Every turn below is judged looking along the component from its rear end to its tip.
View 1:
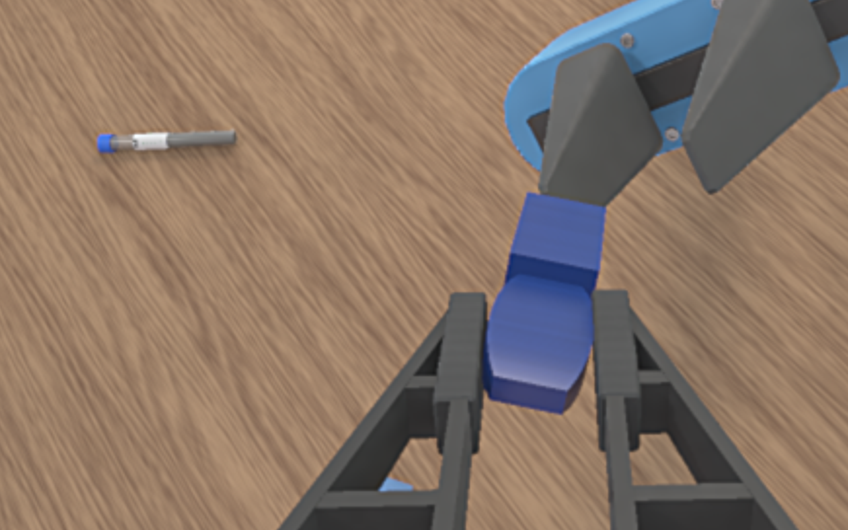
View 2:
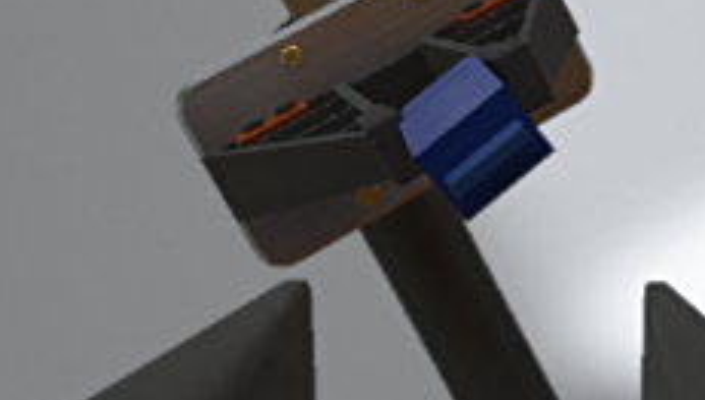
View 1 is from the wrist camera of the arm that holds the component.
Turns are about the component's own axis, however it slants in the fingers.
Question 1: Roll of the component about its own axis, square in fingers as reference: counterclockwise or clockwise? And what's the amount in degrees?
11.2° clockwise
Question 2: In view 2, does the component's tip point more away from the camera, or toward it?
toward
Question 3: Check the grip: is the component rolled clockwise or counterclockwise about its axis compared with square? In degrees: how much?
11.2° clockwise
